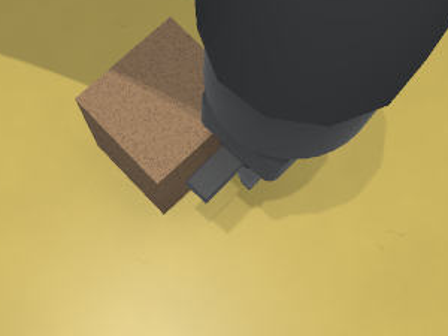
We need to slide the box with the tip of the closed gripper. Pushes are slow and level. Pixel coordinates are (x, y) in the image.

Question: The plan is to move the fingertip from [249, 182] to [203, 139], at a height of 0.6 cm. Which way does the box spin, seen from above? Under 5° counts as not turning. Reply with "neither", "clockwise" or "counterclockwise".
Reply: counterclockwise
